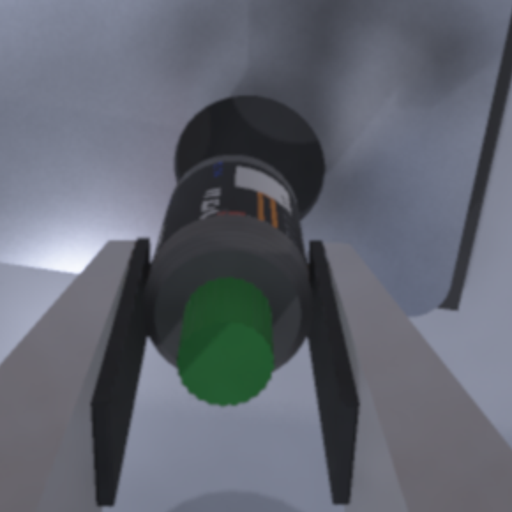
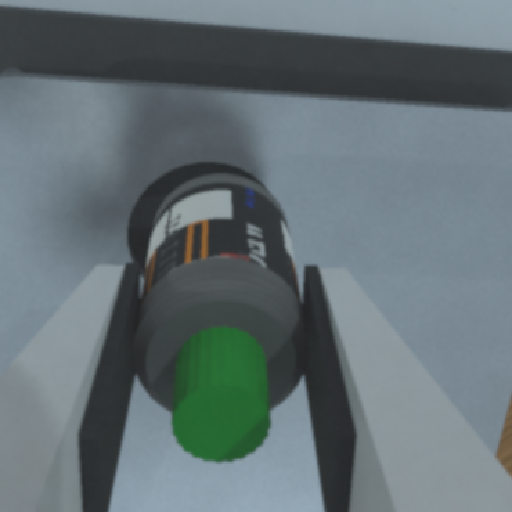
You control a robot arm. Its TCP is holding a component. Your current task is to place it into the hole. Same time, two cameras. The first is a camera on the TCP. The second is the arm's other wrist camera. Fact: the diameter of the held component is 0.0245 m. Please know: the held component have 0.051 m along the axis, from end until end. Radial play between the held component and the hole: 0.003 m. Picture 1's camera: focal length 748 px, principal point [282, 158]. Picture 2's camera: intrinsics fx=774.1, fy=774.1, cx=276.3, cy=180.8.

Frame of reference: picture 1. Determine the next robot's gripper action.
Tilt the component's back end 5° left and 4° away from the camera, pivoting on its leading end. Move the component 6 mm towards the camera. Then slide it straight in.
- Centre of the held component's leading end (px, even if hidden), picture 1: [233, 213]
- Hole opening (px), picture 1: [249, 168]
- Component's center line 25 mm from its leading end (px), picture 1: [230, 271]
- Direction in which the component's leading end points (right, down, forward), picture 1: [-0.04, -0.30, 0.95]
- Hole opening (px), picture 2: [205, 234]
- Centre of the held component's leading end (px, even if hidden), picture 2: [221, 230]
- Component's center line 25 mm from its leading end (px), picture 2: [221, 306]
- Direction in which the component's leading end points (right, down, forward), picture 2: [-0.07, -0.40, 0.91]
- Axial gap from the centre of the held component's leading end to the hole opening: 10 mm
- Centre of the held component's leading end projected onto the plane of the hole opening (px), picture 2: [215, 209]
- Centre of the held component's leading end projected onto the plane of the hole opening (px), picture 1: [239, 192]

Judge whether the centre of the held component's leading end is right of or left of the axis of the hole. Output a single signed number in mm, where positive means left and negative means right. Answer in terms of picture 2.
-3

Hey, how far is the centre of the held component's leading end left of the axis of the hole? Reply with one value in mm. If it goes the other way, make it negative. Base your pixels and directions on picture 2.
-3
